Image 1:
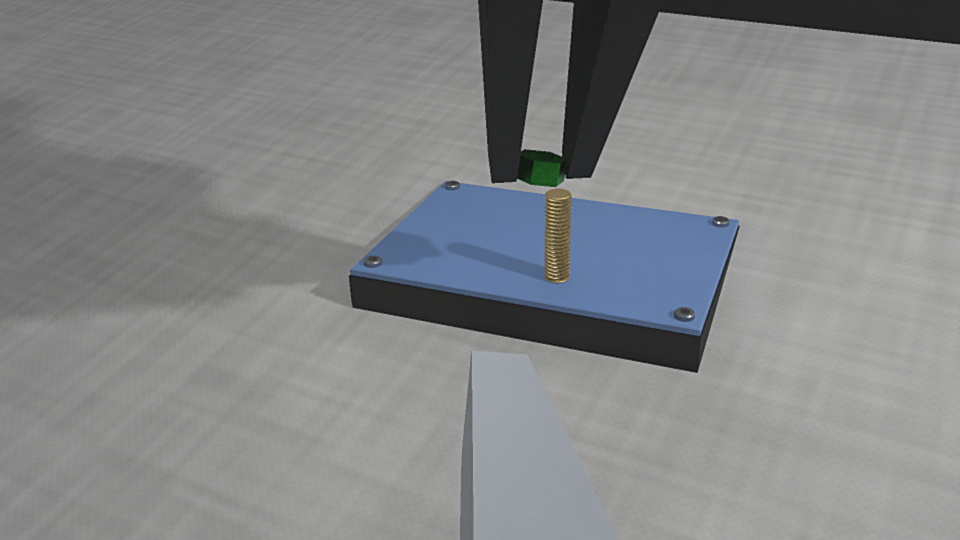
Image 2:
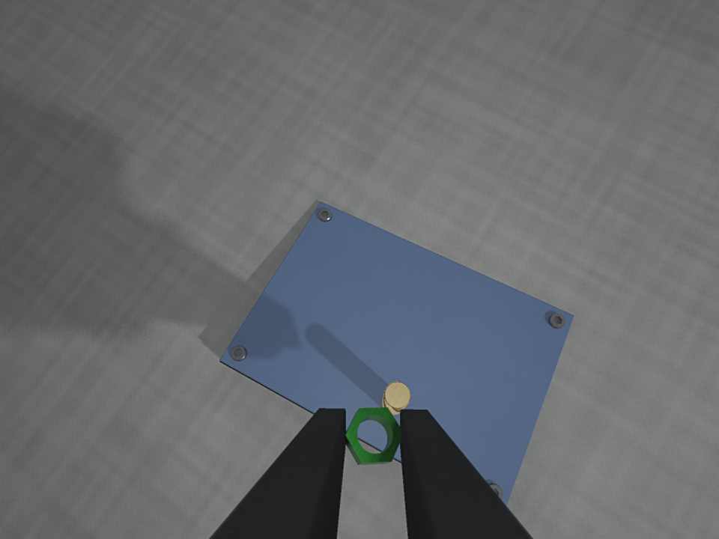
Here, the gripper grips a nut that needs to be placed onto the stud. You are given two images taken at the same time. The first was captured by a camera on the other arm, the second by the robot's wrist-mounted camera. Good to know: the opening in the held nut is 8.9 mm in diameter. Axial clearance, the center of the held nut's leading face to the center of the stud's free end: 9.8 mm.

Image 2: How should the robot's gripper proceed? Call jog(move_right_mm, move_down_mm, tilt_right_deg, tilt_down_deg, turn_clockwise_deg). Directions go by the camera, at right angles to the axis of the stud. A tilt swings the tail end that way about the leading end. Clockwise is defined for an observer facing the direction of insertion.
jog(7.9, -11.8, -10, 6, 0)
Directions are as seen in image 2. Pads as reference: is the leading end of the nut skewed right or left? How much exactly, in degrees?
10° left
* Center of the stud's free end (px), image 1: (558, 193)
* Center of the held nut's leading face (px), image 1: (538, 179)
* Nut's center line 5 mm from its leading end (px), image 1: (541, 162)
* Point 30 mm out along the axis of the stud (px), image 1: (559, 95)
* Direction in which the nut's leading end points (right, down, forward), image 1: [-0.14, 0.93, 0.35]
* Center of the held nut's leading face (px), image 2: (370, 437)
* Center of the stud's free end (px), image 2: (397, 394)
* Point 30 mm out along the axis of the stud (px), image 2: (404, 380)
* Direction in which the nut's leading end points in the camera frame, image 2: [-0.15, 0.47, 0.87]
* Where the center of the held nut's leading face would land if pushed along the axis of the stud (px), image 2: (370, 438)
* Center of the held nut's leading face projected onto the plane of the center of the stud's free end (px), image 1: (538, 211)
